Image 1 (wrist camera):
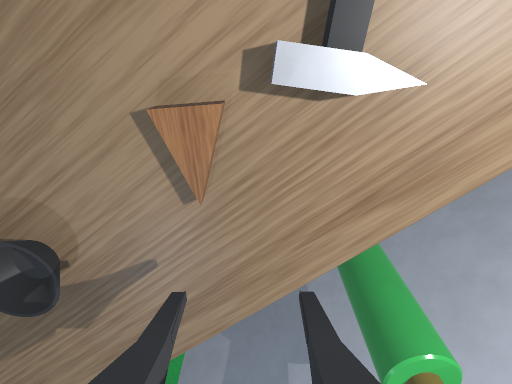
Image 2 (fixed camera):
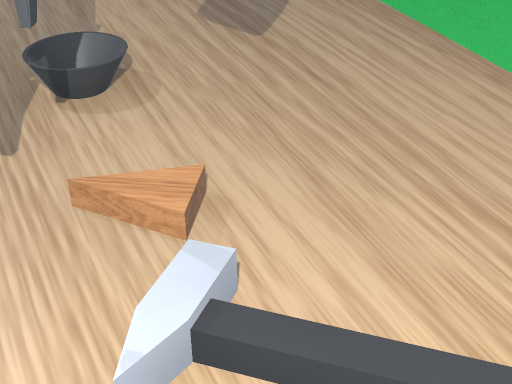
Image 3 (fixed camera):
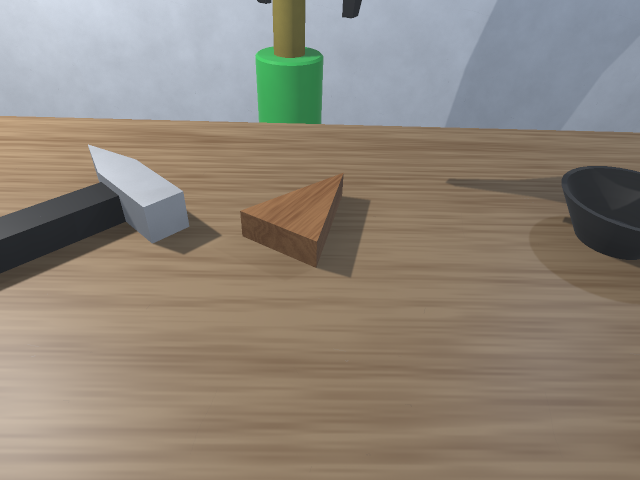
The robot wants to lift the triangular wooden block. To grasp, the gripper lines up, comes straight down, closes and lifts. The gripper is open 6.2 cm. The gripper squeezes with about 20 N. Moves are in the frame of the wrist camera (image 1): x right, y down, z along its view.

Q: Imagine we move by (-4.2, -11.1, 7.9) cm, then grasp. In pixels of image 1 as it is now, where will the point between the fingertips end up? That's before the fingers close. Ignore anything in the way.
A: (194, 124)

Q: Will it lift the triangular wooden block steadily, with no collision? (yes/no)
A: yes

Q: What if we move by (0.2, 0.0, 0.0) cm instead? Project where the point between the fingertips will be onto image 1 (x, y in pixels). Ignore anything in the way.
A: (246, 295)

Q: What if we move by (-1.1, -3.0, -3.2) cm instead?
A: (215, 251)

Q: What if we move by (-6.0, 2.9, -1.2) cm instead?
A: (124, 360)

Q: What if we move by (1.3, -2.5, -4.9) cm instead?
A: (270, 274)
